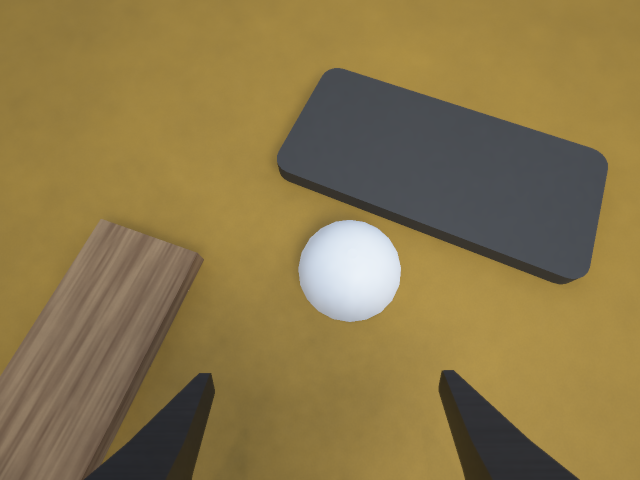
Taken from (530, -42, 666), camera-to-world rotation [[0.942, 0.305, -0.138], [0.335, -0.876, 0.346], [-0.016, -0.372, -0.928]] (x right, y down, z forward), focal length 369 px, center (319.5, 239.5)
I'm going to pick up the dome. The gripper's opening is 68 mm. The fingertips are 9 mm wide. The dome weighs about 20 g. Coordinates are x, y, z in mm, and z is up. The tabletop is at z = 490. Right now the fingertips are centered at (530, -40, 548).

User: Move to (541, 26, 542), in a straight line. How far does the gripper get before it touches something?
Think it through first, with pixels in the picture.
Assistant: Path of the gripper's tip: (326, 380) to (412, 213)
Height above the table: 58 mm to 52 mm
Nothing is in the way.
Answer: All the way
